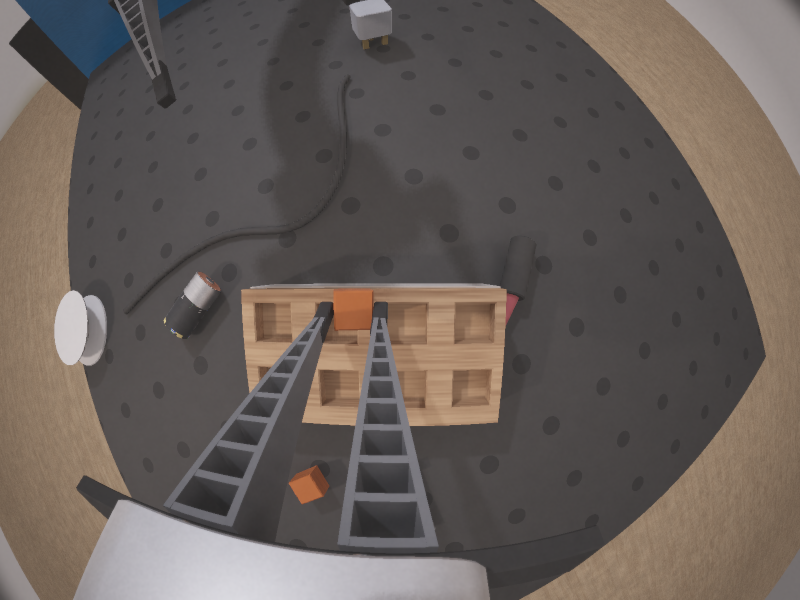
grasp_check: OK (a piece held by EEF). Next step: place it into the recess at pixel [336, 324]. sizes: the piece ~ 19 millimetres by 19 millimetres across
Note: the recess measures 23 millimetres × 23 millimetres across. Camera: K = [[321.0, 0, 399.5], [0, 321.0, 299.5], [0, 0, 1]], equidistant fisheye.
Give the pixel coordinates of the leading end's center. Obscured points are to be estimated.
(351, 306)
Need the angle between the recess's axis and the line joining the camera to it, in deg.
14.6 degrees
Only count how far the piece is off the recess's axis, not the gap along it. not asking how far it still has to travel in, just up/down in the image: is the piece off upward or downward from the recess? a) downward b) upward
b
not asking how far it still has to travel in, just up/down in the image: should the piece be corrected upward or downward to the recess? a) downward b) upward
a
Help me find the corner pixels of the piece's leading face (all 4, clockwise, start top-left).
(335, 290), (367, 289), (367, 321), (336, 322)
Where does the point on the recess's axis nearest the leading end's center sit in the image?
(335, 325)
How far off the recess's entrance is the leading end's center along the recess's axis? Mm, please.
Can't tell exactly from nearly end-on: about 0 to 19 mm. A side view would help.
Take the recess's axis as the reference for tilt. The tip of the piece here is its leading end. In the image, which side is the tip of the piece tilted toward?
Left
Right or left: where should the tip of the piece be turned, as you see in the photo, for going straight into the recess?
right
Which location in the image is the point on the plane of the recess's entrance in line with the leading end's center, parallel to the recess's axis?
(352, 305)
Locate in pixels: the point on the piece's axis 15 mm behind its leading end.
(353, 309)
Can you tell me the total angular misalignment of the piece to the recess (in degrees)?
11.1 degrees
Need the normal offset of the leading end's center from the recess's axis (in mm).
14.0 mm
